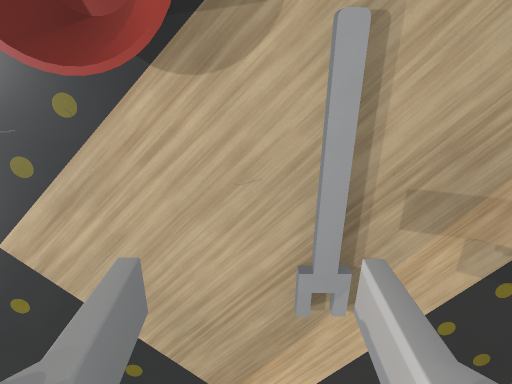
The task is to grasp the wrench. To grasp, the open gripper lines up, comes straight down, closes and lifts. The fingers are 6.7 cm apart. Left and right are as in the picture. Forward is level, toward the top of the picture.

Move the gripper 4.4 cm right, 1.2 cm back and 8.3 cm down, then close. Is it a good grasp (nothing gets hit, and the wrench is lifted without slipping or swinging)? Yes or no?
Yes

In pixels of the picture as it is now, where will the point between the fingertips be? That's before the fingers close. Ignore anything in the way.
(330, 206)

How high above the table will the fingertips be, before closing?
0.5 cm
